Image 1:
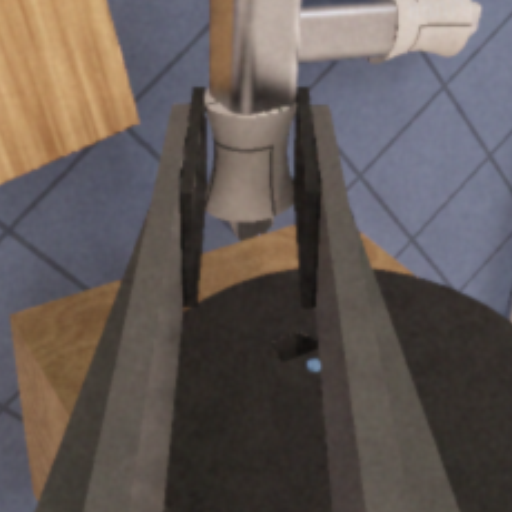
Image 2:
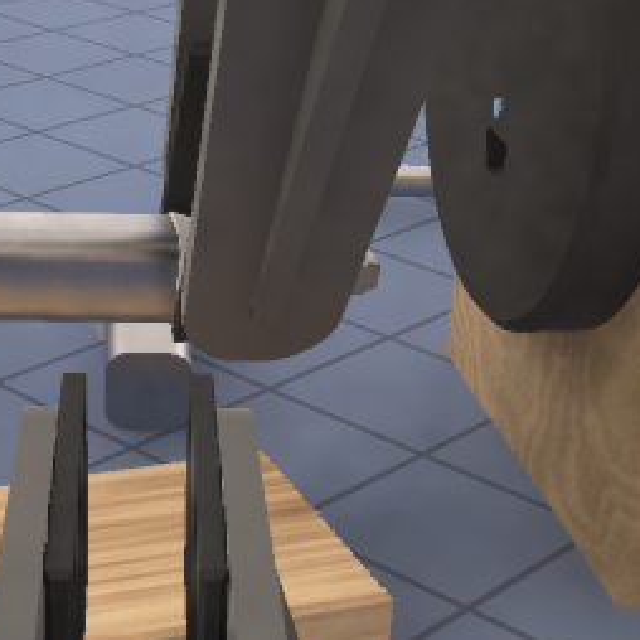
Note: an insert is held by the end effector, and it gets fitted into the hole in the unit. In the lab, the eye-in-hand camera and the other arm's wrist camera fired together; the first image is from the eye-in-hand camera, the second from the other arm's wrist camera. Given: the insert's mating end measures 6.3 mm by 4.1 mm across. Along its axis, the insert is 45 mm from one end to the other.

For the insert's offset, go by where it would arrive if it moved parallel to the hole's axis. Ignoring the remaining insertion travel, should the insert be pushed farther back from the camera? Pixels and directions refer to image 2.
No.
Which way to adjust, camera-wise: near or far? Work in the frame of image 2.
Near.
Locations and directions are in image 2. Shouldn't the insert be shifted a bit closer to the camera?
Yes
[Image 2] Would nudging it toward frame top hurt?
No
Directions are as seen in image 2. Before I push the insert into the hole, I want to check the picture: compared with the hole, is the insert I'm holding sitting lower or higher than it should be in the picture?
lower
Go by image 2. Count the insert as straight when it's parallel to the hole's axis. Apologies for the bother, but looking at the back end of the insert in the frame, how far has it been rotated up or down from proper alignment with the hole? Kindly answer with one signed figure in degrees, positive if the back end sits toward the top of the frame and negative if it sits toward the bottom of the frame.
+2°
